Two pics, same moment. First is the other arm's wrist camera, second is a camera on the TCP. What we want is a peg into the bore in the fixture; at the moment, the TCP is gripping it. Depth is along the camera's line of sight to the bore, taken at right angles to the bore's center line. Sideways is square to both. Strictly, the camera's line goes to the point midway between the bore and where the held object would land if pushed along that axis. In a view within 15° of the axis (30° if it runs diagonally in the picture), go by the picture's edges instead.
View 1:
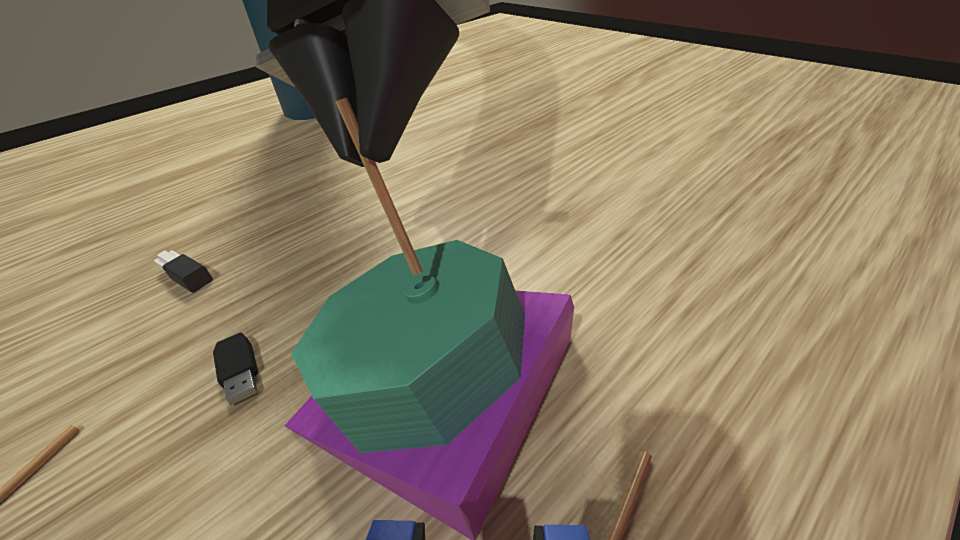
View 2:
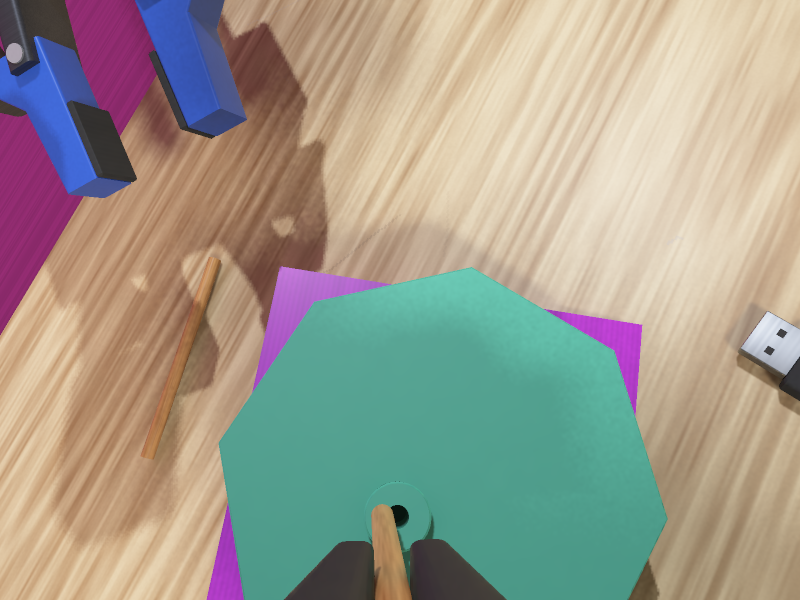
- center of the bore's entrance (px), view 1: (419, 285)
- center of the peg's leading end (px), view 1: (417, 272)
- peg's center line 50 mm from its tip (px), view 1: (363, 148)
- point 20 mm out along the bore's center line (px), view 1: (397, 245)
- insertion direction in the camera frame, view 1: [0.33, 0.80, 0.51]
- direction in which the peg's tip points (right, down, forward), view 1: [0.32, 0.87, 0.39]
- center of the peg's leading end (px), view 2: (382, 515)
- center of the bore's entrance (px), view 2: (397, 516)
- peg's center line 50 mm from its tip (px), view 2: (392, 591)
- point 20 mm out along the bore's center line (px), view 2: (398, 521)
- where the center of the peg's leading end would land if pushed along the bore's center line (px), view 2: (382, 514)
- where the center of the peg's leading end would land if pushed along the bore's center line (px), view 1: (424, 285)

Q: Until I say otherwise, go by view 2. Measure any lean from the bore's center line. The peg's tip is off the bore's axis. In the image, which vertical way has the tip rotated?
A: Up

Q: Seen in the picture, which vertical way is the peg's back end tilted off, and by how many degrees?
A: Down, 8°

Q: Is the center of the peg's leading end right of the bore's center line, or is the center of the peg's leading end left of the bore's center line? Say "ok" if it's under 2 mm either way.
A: left

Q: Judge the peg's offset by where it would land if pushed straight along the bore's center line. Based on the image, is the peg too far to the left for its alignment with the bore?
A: Yes

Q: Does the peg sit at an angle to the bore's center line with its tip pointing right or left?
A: left
